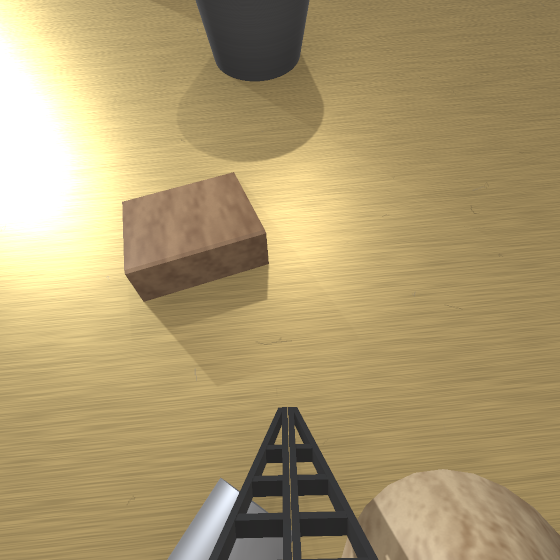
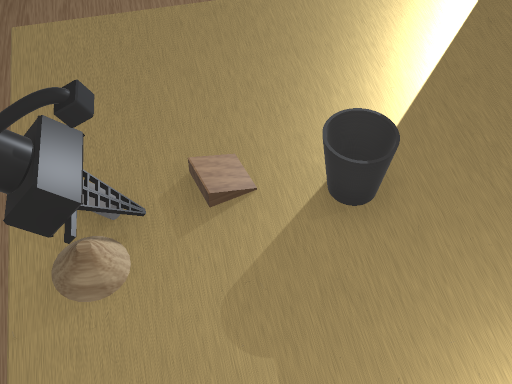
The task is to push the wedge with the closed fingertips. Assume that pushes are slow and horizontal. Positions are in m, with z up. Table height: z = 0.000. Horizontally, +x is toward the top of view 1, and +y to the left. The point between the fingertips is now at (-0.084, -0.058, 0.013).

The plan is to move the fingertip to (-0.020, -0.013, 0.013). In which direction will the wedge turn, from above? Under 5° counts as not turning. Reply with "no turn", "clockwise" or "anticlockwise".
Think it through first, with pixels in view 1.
The push goes from (287, 413) to (179, 259).
In view 1, it goes mostly up.
The center of mass is at (193, 235). Projected to the push's height, it's at (191, 228).
The push's line passes left of the center of mass.
Pushing up, left of the center of mass, turns it clockwise.
Answer: clockwise
